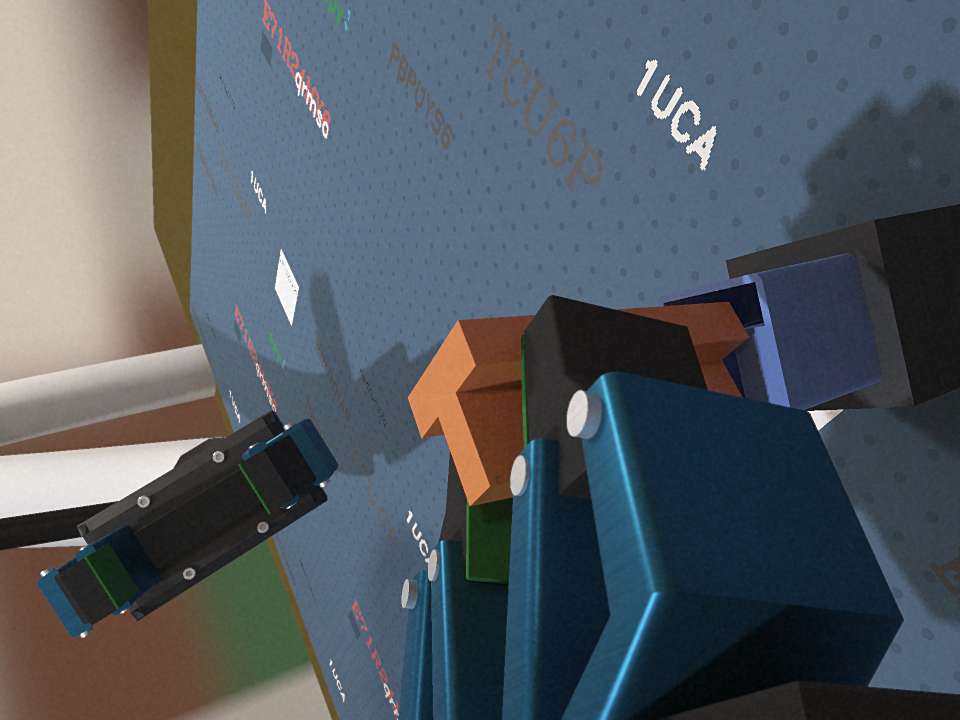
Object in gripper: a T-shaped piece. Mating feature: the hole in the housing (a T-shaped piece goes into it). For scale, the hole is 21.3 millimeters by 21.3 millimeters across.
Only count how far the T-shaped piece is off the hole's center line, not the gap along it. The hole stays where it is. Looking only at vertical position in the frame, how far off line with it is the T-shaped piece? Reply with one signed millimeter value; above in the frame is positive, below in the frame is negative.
-5.7 mm
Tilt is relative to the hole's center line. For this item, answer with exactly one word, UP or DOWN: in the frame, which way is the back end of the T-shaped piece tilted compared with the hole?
UP
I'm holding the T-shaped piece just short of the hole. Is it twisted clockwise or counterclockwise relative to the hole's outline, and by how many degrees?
Counterclockwise, 26 degrees.
